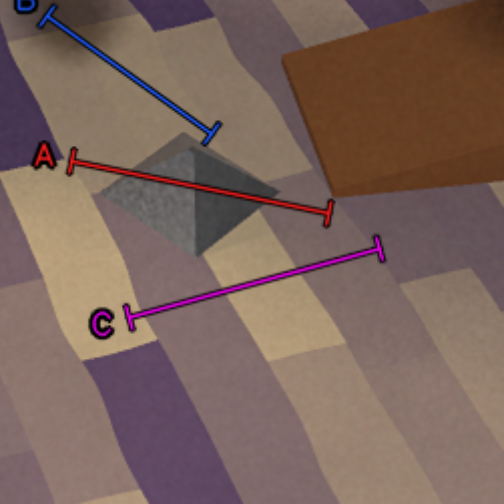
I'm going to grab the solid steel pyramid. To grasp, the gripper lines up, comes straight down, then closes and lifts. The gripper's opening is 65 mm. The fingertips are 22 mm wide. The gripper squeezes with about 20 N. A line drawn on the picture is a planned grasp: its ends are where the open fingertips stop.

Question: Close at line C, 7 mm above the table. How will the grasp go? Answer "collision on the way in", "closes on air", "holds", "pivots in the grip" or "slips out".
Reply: closes on air
